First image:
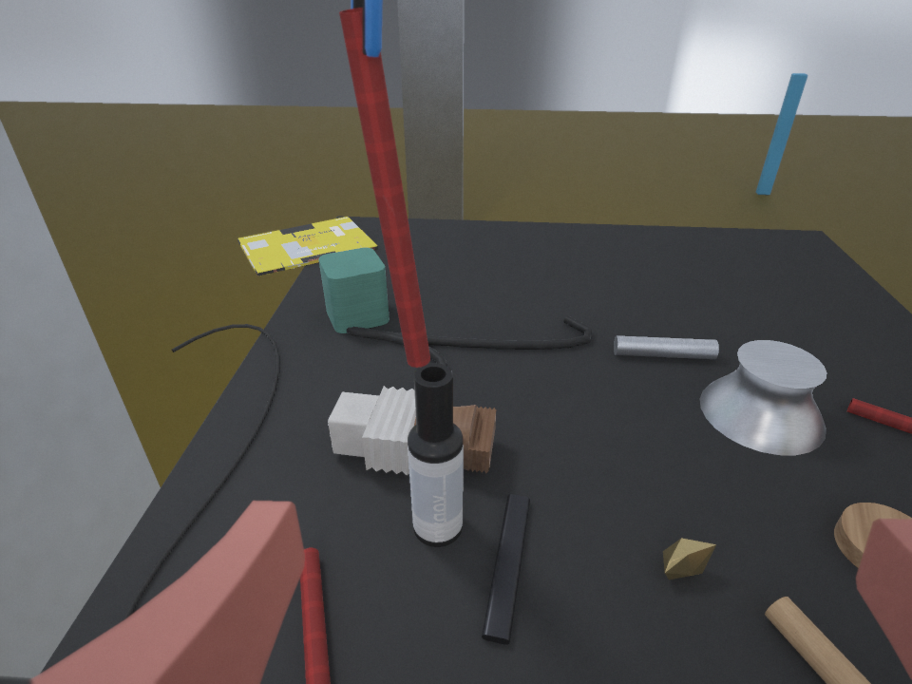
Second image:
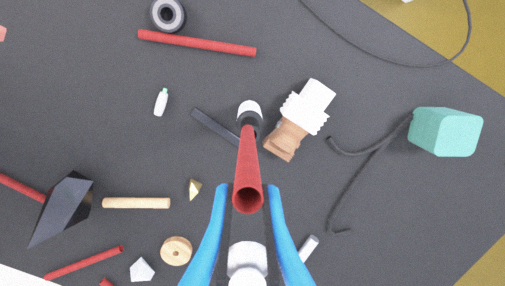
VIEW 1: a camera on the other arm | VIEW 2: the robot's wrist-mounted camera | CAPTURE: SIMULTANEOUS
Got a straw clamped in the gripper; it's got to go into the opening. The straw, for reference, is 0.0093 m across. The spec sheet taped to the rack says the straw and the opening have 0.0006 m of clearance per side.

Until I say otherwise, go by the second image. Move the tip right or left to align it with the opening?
Right
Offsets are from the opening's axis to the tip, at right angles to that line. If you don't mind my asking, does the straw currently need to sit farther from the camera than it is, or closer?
farther
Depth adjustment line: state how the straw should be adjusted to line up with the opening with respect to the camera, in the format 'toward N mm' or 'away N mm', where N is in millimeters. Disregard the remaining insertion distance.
away 7 mm
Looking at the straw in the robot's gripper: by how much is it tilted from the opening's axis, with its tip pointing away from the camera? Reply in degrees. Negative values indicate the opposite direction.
6
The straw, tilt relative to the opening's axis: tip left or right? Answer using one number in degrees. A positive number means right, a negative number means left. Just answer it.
0
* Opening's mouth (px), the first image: (433, 374)
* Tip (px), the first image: (418, 359)
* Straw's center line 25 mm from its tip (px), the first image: (409, 307)
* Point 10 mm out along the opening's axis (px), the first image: (432, 354)
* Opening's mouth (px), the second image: (250, 135)
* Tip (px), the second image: (247, 130)
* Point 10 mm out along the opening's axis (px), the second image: (250, 138)
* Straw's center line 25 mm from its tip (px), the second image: (247, 137)
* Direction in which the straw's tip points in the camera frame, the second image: [-0.02, -0.21, 0.98]
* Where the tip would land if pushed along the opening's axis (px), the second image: (247, 127)
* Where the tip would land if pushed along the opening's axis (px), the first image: (419, 381)
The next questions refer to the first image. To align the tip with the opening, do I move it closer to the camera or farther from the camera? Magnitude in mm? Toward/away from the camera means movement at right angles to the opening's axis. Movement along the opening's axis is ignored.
4 mm farther
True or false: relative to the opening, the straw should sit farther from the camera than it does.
True
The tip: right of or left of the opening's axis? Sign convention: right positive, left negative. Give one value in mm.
-6
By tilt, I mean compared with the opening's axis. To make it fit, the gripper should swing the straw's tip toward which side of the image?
Left
